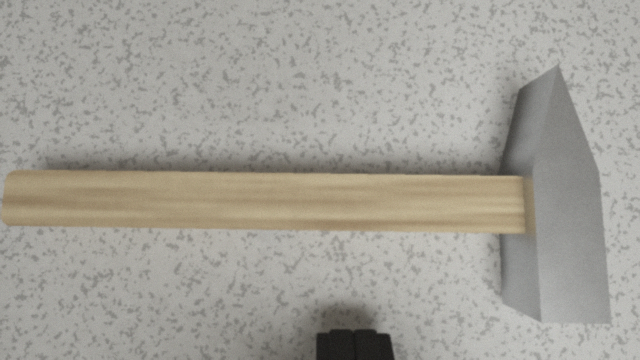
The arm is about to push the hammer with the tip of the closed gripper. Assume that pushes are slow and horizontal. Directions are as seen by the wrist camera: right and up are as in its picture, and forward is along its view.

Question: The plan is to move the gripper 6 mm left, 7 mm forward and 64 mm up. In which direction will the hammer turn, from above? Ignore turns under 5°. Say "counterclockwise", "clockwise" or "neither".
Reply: clockwise

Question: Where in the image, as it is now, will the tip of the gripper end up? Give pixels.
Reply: (335, 175)

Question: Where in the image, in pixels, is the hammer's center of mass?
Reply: (510, 212)

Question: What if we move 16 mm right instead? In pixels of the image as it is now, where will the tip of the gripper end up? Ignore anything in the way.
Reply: (394, 340)
